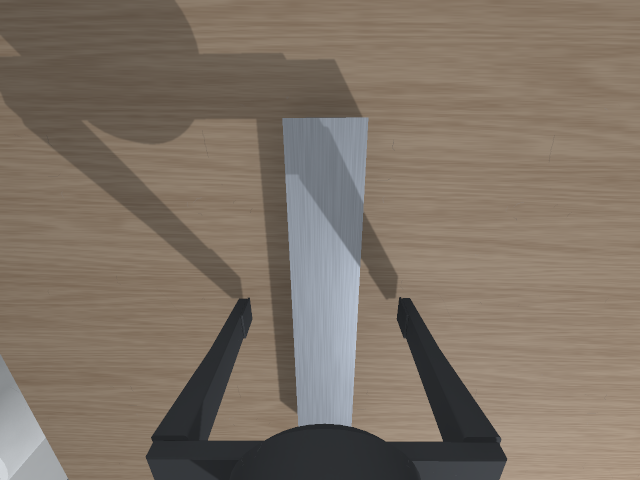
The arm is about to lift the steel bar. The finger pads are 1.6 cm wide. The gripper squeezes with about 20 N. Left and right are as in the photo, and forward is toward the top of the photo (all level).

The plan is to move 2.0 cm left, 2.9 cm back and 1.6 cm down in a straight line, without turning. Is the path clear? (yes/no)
no
